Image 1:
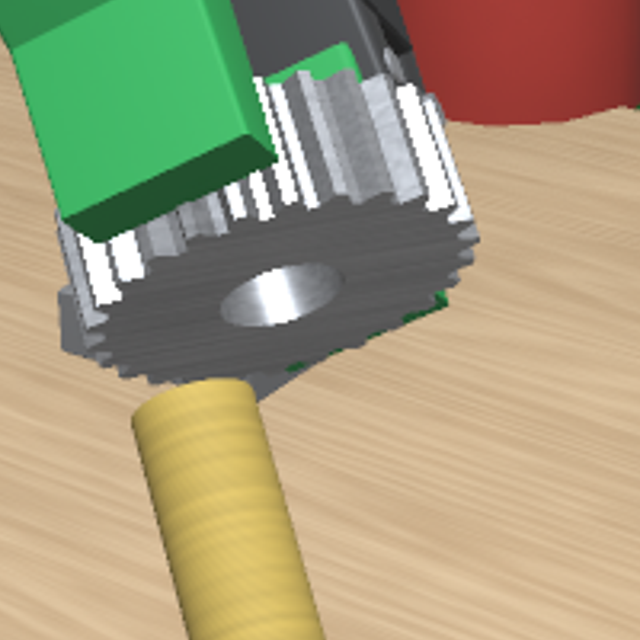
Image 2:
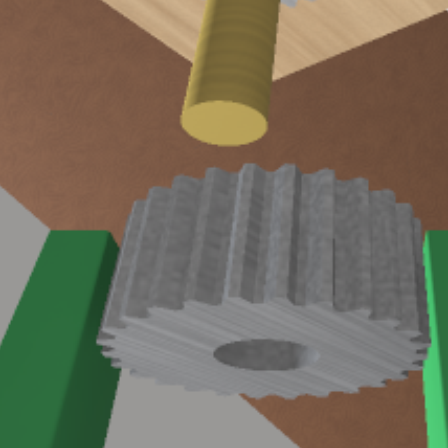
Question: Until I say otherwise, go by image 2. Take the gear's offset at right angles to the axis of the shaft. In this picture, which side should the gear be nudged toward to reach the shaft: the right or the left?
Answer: It should be nudged toward the left.
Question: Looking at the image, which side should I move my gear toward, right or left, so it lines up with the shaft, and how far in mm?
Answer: Left, 9.5 mm
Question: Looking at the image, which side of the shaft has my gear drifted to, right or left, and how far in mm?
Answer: Right, 9.5 mm
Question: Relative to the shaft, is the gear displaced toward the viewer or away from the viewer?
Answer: Away from the viewer
